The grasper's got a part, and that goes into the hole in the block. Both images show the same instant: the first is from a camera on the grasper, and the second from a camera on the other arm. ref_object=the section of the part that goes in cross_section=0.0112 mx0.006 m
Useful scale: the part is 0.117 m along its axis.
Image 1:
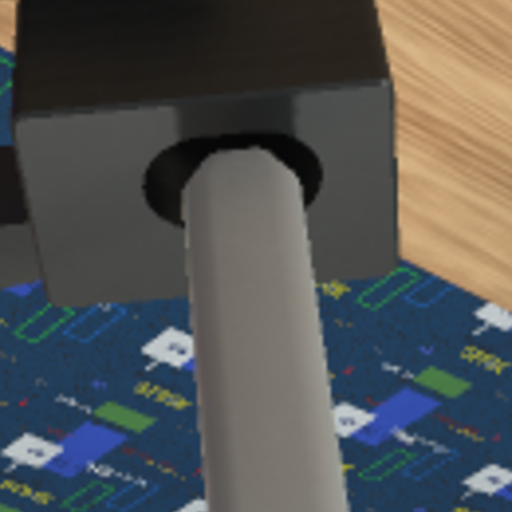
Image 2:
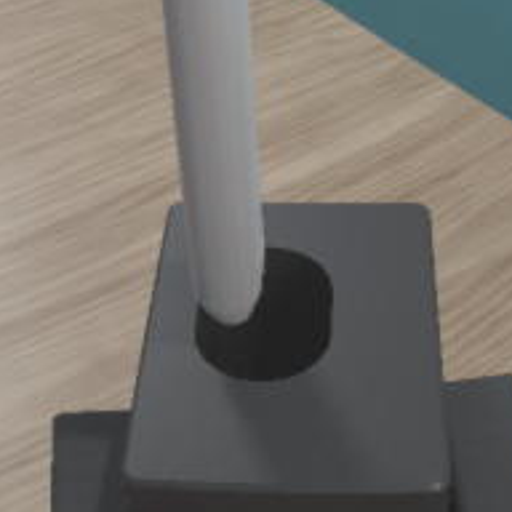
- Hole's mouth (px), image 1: (232, 181)
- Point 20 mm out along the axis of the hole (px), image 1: (248, 331)
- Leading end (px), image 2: (232, 298)
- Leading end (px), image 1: (238, 163)
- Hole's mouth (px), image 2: (264, 310)
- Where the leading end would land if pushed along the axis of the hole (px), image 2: (232, 304)
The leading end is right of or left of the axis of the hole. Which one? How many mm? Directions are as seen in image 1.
1 mm right
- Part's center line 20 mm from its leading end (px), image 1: (254, 314)
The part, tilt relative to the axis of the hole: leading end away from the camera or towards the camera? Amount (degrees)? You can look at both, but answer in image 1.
0 deg
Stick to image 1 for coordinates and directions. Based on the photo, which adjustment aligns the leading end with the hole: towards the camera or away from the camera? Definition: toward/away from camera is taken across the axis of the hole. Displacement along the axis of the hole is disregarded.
Away
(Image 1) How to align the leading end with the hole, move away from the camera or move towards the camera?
Away
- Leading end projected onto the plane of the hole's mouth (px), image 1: (238, 158)
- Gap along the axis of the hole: 1 mm
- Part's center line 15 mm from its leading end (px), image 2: (220, 176)
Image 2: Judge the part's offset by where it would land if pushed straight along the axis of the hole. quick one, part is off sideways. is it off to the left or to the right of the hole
to the left
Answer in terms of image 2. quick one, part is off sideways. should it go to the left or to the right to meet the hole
to the right
